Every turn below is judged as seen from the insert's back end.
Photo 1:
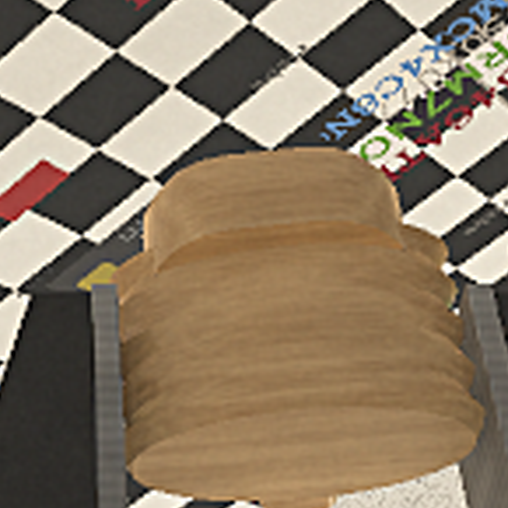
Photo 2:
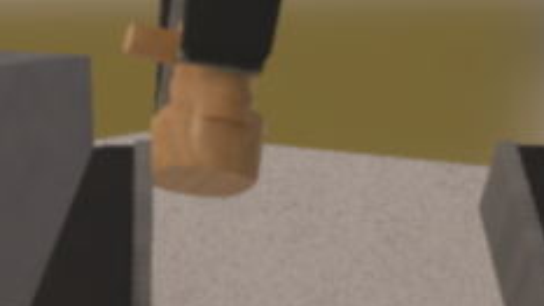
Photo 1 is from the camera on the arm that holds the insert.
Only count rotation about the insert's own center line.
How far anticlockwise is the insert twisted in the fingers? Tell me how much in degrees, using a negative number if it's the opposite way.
8

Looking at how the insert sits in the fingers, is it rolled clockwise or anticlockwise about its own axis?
anticlockwise
